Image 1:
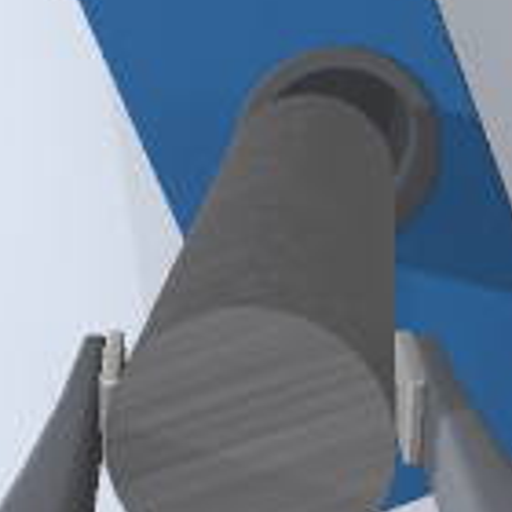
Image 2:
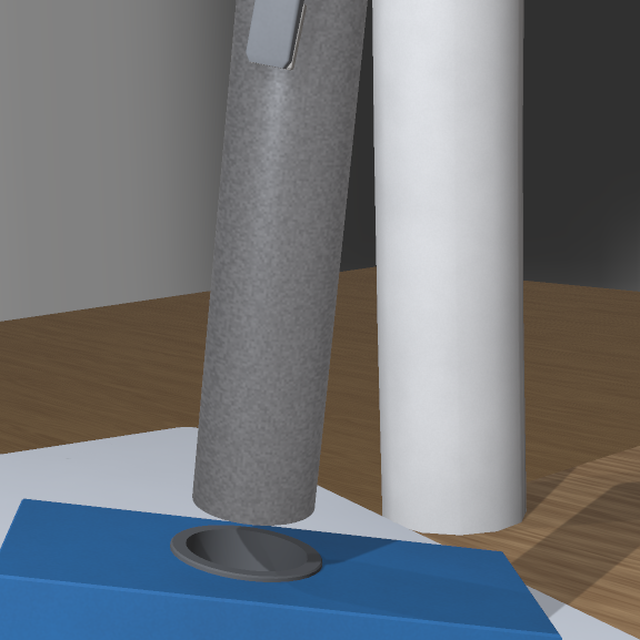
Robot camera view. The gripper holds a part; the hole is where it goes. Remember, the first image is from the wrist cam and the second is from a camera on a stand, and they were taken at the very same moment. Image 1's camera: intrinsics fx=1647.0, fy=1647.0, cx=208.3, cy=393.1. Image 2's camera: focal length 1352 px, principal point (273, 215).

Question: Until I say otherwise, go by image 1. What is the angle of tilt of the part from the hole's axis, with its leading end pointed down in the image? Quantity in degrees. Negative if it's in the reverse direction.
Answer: 0
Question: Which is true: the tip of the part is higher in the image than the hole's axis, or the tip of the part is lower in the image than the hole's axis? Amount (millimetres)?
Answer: lower, 2 mm
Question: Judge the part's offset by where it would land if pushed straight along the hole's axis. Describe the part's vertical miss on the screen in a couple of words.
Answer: Too far down
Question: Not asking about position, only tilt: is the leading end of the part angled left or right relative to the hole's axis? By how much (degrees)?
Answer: right, 5°
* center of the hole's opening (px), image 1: (337, 151)
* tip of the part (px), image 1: (308, 179)
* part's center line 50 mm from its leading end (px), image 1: (292, 250)
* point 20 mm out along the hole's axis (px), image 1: (345, 174)
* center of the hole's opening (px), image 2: (246, 549)
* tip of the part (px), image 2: (253, 501)
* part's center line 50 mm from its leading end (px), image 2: (272, 304)
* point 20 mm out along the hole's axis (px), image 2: (257, 472)
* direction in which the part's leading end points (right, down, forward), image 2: [-0.09, 0.98, 0.16]
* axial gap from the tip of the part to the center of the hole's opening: 14 mm
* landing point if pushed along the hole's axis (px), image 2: (246, 557)
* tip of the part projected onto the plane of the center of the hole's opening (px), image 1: (304, 162)
